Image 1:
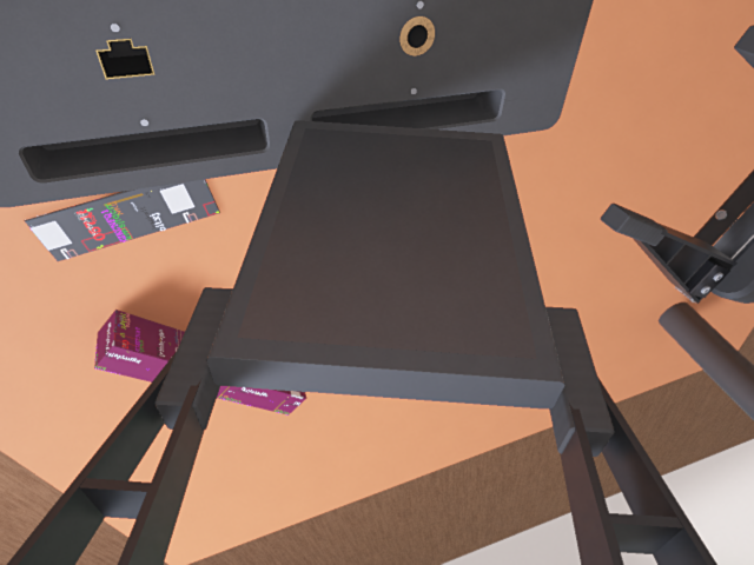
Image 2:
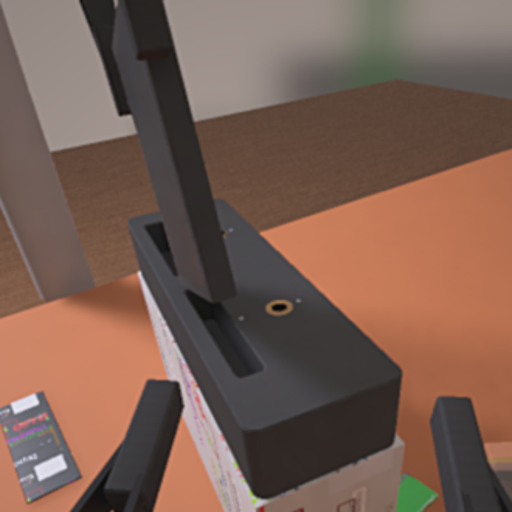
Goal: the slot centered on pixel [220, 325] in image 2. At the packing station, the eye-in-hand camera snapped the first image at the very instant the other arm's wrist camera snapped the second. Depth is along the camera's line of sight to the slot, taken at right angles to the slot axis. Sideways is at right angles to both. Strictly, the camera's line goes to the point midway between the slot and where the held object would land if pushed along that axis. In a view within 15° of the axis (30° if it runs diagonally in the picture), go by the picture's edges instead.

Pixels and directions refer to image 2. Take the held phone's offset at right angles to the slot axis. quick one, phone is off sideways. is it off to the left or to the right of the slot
to the left

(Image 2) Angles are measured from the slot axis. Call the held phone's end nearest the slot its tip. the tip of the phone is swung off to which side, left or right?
right

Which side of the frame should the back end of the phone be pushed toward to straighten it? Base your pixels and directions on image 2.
Right

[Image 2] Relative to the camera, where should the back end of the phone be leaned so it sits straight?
Toward the camera

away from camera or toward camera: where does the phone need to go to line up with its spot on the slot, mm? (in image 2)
toward camera, 8.8 mm

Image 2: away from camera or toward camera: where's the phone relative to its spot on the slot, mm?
away from camera, 8.8 mm
